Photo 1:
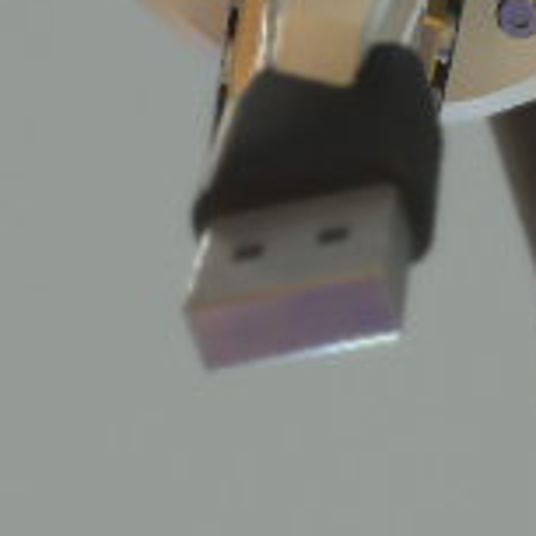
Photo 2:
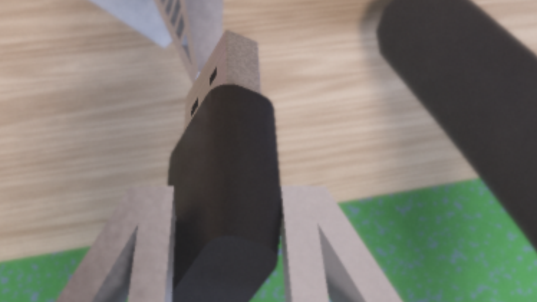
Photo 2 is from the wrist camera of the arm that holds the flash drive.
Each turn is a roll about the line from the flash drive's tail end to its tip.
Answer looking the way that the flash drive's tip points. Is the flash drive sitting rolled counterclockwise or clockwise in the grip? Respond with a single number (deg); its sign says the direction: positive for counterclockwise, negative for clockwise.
-27
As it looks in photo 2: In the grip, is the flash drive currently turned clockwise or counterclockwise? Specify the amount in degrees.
27° clockwise
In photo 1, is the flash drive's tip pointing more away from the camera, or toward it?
toward
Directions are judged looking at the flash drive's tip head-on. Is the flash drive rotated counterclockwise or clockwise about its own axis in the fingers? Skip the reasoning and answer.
counterclockwise
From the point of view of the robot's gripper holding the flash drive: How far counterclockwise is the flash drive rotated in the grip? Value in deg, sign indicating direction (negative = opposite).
-27
